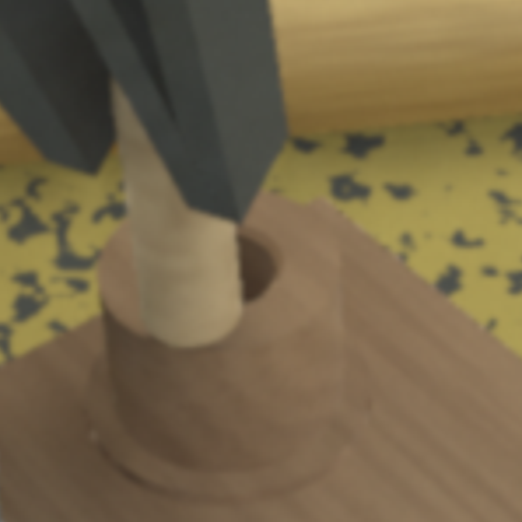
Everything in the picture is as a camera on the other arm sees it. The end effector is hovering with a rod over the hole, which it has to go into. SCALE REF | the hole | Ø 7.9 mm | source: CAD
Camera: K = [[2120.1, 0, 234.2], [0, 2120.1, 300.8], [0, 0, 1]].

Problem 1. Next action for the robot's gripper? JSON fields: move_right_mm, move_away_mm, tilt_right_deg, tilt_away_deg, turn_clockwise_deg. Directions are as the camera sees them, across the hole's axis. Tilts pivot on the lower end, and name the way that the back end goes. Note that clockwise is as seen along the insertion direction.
{"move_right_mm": 2.0, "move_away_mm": 6.2, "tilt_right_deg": 1, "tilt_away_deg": 1, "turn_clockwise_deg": 0}
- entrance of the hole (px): x=218, y=265
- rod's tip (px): x=191, y=310
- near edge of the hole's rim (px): x=222, y=304
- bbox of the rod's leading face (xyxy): [142, 276, 241, 346]
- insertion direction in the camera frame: [0.05, 0.73, 0.68]
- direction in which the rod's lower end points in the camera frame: [0.07, 0.72, 0.70]
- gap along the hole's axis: 2 mm
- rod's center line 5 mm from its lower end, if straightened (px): x=186, y=254
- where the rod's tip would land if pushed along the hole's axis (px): x=193, y=329
